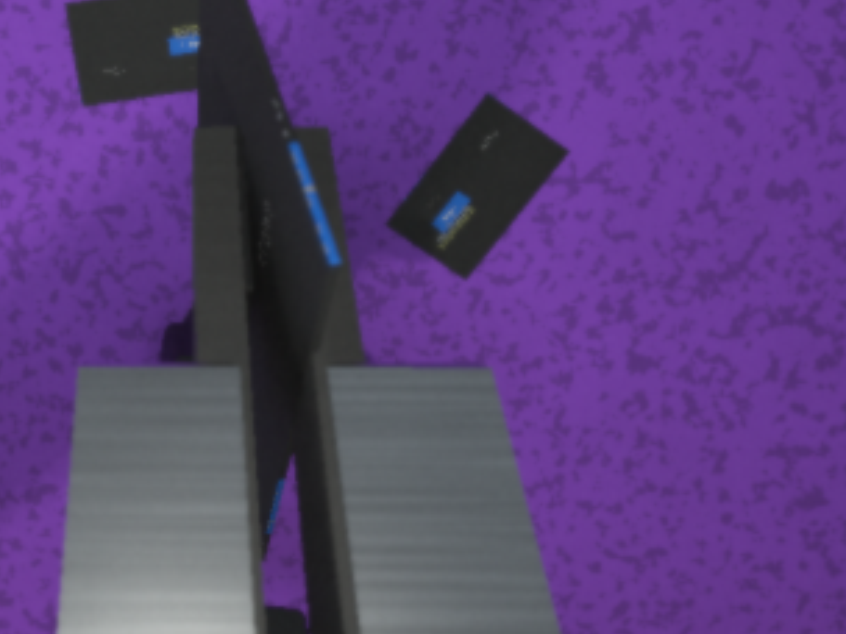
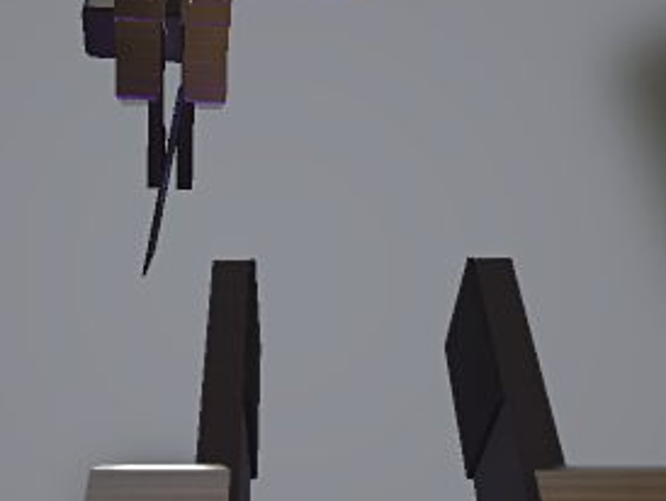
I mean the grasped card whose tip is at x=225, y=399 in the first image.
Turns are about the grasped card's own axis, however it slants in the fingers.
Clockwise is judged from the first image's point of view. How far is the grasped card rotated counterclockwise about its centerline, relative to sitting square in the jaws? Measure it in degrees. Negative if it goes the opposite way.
10
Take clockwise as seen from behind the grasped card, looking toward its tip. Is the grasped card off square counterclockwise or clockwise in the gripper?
Counterclockwise
